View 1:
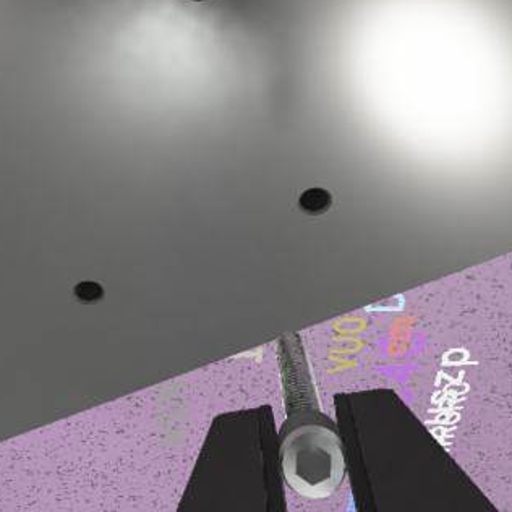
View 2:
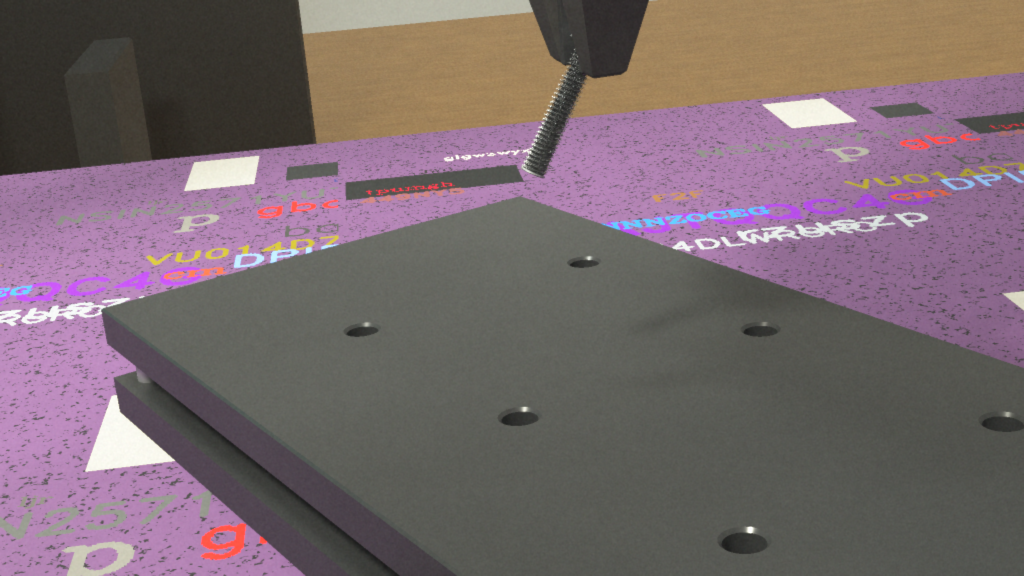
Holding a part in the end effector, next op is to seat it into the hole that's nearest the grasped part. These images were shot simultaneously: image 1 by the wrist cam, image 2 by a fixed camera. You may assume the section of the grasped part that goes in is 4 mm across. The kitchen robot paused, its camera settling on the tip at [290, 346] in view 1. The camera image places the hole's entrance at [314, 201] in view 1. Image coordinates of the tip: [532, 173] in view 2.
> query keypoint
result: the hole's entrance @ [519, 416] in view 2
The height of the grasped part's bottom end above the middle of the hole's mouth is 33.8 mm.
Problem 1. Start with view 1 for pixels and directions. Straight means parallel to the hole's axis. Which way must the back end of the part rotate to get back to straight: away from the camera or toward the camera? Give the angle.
Away from the camera, 29°
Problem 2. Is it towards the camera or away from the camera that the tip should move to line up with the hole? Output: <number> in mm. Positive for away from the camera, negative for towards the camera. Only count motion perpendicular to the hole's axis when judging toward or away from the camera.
8.1
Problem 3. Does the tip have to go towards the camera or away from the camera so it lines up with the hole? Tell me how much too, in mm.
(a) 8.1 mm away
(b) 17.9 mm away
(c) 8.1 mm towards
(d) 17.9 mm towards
a
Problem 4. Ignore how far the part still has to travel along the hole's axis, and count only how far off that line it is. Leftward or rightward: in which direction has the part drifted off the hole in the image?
Leftward
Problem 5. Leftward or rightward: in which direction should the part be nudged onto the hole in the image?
Rightward
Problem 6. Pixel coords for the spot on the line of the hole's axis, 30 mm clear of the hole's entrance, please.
[355, 348]
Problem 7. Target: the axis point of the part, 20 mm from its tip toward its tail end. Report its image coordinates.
[309, 441]
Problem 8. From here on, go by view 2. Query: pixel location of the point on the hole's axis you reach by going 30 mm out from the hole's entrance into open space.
[503, 222]
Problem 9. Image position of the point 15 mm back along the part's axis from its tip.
[574, 78]
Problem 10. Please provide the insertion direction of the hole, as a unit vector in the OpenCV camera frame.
[0.07, 0.94, 0.34]
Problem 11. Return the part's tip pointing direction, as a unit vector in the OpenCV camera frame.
[-0.41, 0.90, 0.17]
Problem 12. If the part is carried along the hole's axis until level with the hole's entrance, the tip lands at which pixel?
[548, 384]
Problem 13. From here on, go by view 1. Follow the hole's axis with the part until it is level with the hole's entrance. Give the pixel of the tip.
[261, 176]
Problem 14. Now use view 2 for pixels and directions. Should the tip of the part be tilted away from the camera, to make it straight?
Yes
